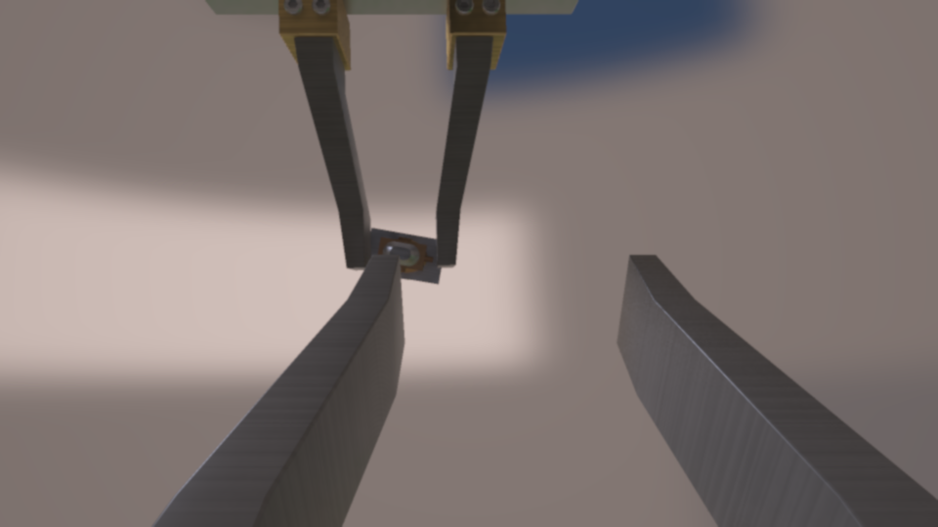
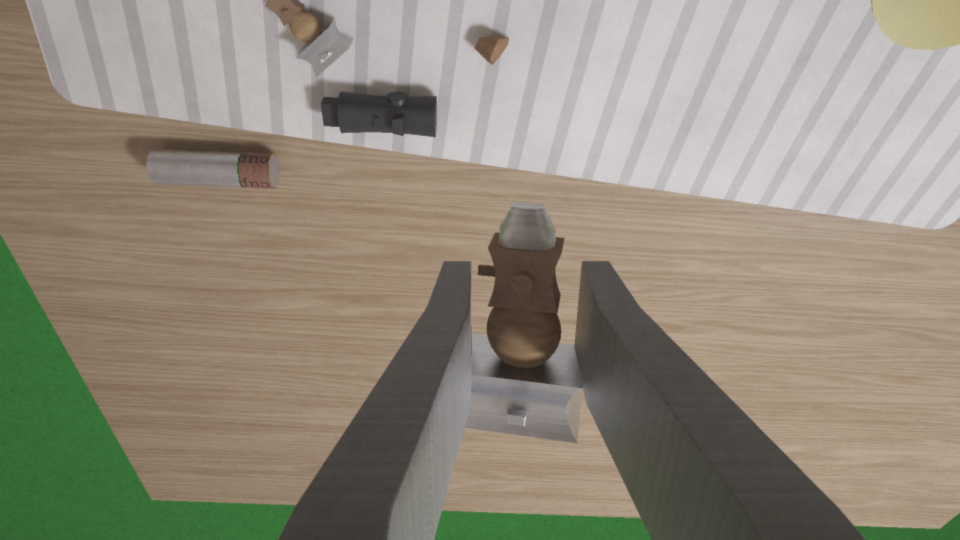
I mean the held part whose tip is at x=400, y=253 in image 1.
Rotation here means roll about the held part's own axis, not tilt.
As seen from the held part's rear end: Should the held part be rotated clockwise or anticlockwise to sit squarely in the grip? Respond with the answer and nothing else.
Clockwise
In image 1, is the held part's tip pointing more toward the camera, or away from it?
Toward
